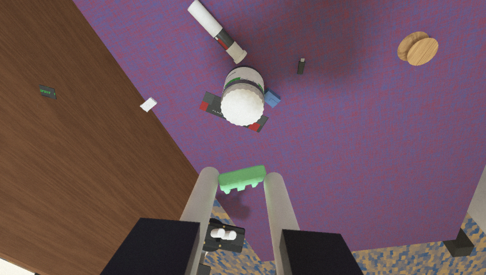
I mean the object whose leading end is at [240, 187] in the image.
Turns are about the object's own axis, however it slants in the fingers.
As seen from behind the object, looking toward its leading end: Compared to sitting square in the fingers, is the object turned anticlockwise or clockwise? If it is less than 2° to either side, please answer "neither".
Anticlockwise
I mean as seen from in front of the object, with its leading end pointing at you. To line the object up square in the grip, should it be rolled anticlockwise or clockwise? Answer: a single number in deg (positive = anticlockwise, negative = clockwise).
18.4
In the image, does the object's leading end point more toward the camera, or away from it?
Away
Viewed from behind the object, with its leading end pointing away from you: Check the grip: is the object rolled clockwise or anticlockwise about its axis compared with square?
Anticlockwise
